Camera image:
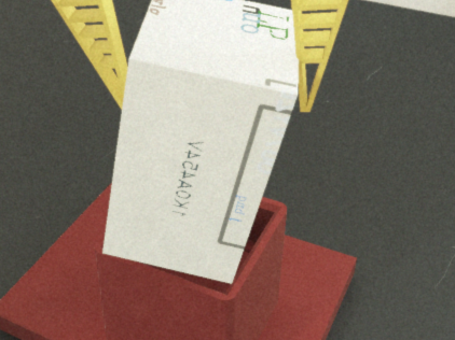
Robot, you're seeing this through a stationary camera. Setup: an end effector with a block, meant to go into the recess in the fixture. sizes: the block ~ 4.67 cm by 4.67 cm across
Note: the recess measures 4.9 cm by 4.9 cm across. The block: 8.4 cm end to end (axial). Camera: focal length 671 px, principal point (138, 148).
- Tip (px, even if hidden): (176, 222)
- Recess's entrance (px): (192, 226)
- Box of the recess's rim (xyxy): [106, 175, 274, 289]
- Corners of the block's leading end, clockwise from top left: (130, 169), (240, 195), (230, 283), (104, 253)
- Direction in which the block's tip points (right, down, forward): [-0.12, 0.75, 0.65]
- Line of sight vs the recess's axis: 48°
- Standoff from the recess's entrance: 7.7 mm
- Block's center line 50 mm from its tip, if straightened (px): (173, 111)
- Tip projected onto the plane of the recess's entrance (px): (176, 237)

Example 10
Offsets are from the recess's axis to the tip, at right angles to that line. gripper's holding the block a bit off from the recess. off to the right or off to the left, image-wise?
to the left

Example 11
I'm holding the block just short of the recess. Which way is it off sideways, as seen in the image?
Left.

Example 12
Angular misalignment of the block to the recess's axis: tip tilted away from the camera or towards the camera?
Away

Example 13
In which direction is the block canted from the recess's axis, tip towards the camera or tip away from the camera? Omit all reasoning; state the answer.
Away

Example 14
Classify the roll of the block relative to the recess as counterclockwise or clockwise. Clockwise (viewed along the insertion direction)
Counterclockwise

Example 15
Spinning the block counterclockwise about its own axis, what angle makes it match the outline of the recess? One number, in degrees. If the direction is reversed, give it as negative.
-19

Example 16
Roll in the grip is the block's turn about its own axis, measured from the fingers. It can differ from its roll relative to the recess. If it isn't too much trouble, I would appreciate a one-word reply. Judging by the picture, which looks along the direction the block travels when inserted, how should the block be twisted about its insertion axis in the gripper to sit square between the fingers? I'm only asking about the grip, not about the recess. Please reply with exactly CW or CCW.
CW

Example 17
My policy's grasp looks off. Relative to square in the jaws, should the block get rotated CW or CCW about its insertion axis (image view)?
CW

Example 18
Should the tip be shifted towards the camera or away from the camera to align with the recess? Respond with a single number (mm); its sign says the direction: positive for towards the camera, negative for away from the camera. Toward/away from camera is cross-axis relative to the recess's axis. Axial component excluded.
-6.0

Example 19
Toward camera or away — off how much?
6.0 mm toward the camera.

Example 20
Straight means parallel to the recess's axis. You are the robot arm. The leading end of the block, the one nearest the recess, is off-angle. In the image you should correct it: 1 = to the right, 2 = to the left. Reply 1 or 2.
1

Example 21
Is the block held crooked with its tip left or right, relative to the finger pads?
Left

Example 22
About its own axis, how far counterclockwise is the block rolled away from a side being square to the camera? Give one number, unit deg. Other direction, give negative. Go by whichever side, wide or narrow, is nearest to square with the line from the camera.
1
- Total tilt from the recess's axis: 12°
